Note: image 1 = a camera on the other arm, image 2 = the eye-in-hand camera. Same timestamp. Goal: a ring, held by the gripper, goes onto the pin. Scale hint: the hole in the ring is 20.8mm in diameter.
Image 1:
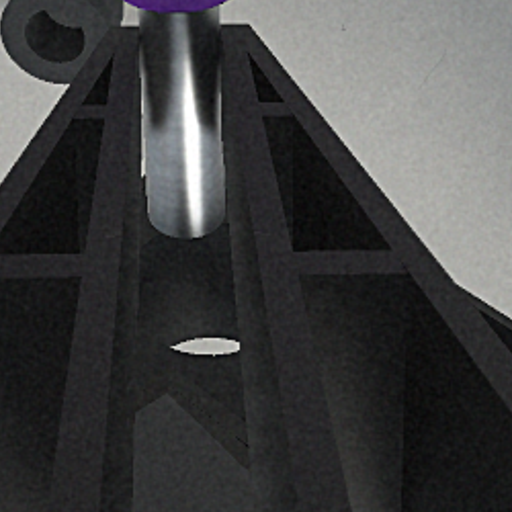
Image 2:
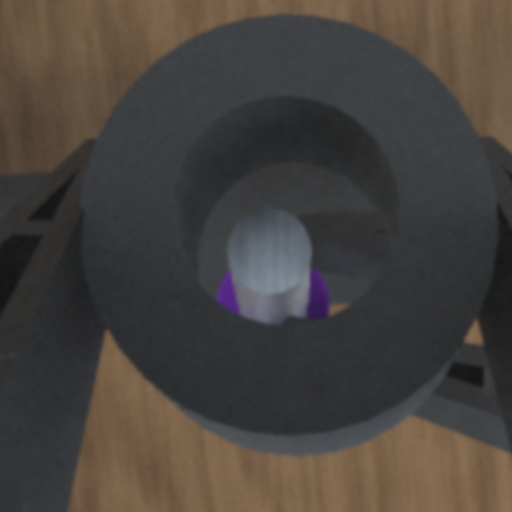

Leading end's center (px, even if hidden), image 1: (207,283)
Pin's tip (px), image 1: (186,210)
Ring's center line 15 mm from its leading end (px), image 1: (211,372)
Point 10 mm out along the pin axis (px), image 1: (189,275)
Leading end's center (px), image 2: (294,257)
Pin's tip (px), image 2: (269,250)
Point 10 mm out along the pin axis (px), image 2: (267,228)
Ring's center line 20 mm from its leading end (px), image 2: (285,206)
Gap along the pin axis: 8.4 mm
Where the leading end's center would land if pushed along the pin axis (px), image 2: (293,274)
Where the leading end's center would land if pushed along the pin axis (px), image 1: (206,228)

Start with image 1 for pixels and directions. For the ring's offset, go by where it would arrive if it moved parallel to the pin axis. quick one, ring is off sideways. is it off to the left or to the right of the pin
to the right

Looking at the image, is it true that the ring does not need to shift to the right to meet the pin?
Yes

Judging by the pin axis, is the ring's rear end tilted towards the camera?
No

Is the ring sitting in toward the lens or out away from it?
in
